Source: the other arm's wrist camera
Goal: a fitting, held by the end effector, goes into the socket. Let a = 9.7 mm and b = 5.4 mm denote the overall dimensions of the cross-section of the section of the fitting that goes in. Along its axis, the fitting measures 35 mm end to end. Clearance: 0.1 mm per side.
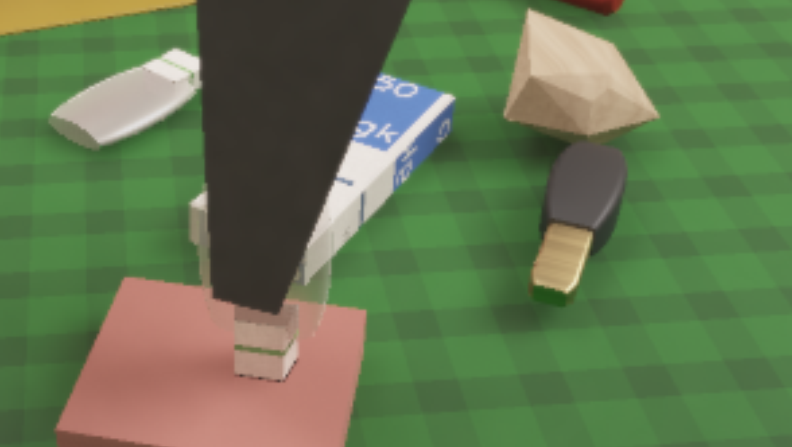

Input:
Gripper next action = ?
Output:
It's lined up and straight, so guide it straight in.
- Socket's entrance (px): [262, 366]
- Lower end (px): [262, 365]
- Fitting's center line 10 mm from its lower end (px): [263, 314]
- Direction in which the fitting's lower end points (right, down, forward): [0.00, 0.79, 0.61]
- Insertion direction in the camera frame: [-0.01, 0.79, 0.61]
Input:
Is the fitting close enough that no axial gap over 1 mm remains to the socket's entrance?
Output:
Yes
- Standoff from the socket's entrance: 0.0 cm
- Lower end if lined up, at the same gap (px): [262, 365]
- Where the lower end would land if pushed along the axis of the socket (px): [262, 366]
